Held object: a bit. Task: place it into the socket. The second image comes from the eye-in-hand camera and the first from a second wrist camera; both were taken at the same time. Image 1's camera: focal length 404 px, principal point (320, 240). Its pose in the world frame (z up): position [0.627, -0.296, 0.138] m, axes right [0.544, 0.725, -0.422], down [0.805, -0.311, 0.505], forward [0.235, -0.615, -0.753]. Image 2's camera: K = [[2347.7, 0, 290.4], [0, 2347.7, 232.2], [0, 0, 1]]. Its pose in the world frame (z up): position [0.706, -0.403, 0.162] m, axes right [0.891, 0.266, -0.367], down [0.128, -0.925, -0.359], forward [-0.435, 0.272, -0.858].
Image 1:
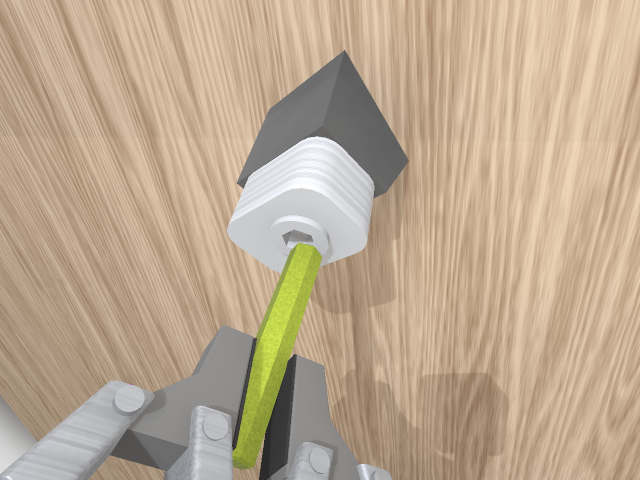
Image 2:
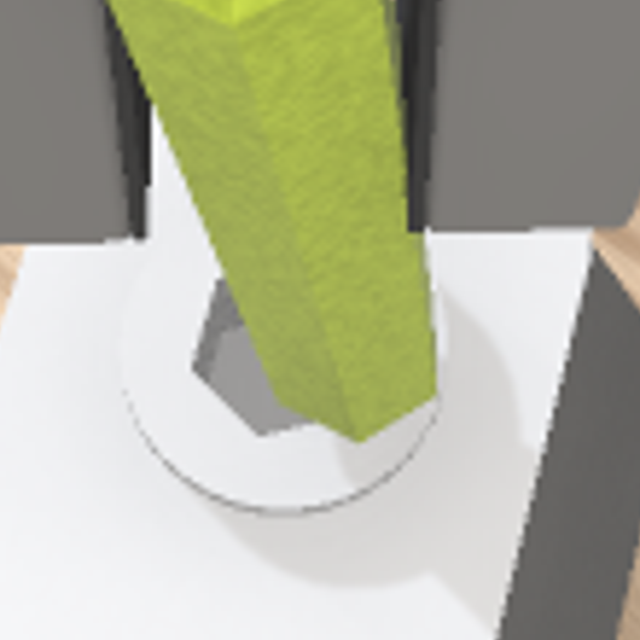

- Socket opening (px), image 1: (298, 241)
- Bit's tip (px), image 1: (307, 252)
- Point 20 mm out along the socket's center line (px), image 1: (282, 299)
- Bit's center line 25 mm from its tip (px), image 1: (280, 324)
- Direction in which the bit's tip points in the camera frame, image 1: [0.25, -0.72, 0.65]
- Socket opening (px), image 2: (284, 345)
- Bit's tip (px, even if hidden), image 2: (356, 357)
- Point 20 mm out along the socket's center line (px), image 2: (284, 243)
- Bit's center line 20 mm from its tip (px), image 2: (327, 245)
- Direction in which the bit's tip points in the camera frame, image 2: [0.09, 0.30, 0.95]
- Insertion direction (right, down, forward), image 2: [0.00, 0.28, 0.96]
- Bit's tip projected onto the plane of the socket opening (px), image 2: (355, 363)
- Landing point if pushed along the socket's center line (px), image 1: (308, 248)
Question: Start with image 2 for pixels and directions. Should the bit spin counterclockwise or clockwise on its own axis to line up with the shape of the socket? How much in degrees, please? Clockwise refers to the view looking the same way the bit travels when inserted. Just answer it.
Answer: 17.0° clockwise
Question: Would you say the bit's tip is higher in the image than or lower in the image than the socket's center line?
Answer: Lower
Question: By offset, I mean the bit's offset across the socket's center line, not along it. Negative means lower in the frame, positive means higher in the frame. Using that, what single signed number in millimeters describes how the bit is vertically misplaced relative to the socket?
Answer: -1.0 mm
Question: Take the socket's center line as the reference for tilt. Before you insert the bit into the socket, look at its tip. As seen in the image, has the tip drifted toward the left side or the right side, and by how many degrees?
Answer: The right side, 5.5 degrees
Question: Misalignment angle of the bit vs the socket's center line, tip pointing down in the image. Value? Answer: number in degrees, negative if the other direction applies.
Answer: +1.3
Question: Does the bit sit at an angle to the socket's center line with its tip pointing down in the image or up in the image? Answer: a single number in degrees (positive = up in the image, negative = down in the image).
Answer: -1.3
